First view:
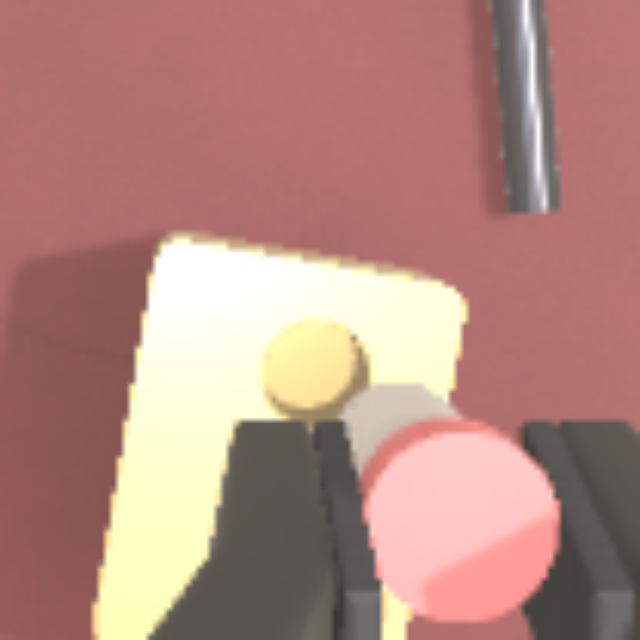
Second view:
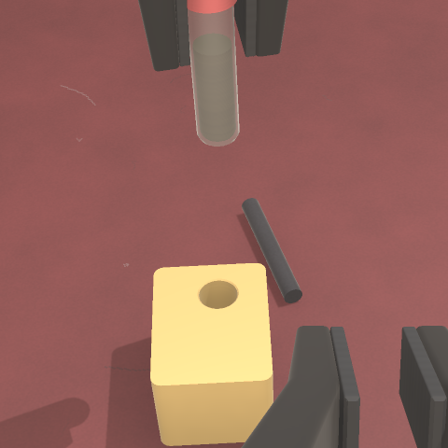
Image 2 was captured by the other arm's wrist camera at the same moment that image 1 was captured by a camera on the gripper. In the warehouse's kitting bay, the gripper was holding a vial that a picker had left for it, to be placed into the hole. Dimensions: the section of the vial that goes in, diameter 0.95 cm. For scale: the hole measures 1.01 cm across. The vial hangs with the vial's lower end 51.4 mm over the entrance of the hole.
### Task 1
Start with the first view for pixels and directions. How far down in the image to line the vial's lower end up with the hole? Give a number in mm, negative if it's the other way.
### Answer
0
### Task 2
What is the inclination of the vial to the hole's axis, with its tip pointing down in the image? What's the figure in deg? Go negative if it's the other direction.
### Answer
0
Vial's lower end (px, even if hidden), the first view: (396, 441)
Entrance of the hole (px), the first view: (316, 375)
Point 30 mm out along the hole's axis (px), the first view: (337, 408)
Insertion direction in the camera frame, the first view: [0.00, -0.12, 0.99]
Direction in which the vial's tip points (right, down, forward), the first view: [0.00, -0.12, 0.99]
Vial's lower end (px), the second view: (218, 134)
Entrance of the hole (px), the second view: (218, 293)
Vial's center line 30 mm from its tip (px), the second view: (210, 14)
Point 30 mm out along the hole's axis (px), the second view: (211, 207)
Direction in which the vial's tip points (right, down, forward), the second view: [0.02, 0.65, 0.76]
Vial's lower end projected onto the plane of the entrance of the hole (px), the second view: (229, 292)
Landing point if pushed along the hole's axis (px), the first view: (347, 377)
